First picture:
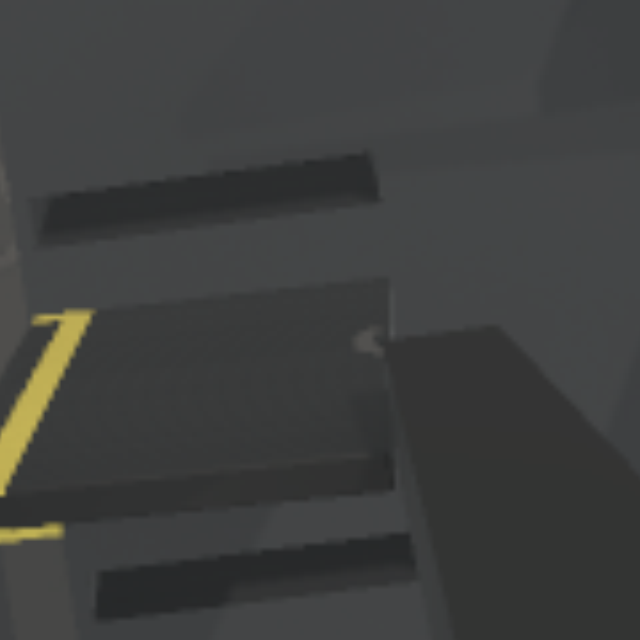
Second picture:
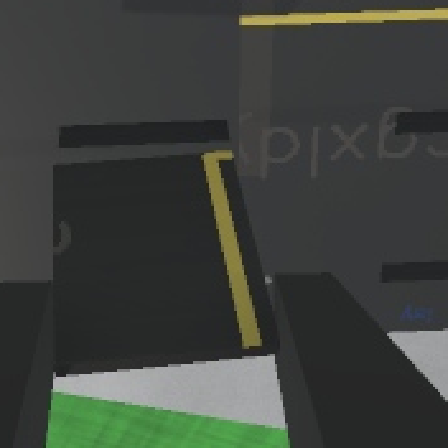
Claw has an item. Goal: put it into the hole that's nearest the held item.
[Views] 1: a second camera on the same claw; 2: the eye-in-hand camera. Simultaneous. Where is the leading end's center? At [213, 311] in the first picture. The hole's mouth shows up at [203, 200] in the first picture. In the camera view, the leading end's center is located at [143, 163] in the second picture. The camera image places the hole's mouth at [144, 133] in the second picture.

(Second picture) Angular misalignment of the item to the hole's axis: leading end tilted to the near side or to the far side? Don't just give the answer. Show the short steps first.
If it were straight, the item would be seen about 36° from end-on
It's seen about 40° from end-on
Its back end leans 40 - 36 = 4° to the far side, so its leading end points to the near side
=> near side
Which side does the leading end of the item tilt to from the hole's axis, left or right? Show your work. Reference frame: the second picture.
Leading end at [143, 163]
30 mm back along its center line: [167, 344]
If it were straight, that would be at [149, 331]
The difference has a component of 17.6 px right
At about 9.35 px/mm, that's 17.6 / 9.35 = 1.9 mm
Its back end leans asin(1.9 / 30) = 4° that way, so its leading end points left
=> left
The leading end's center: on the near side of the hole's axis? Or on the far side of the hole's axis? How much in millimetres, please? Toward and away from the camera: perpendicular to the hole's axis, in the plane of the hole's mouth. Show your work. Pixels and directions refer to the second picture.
The second picture: leading end at [143, 163], hole at [144, 133]
The first picture: leading end at [213, 311], hole at [203, 200]
Let g be the gap along the axis, d the offset away from the second picture's camera, and s the offset to the right in the second picture
s ≈ -0.3 mm
In the second picture it looks 3.9 mm out along the axis: 0.56 g + 0.83 d = 3.9
In the first picture it looks 7.2 mm out along the axis: 0.3 g - 0.93 d + 0.2 s = 7.2
Solving: g = 12.5 mm, d = -3.8 mm
=> 3.8 mm to the near side
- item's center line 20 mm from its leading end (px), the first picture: [182, 414]
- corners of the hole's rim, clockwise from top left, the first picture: [27, 198], [374, 151], [381, 203], [35, 249]
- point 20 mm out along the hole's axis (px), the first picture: [198, 296]
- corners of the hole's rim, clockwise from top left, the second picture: [56, 126], [230, 119], [230, 141], [57, 147]
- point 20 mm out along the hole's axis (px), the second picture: [147, 221]
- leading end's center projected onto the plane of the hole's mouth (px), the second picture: [141, 112]
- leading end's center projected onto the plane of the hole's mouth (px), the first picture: [215, 250]
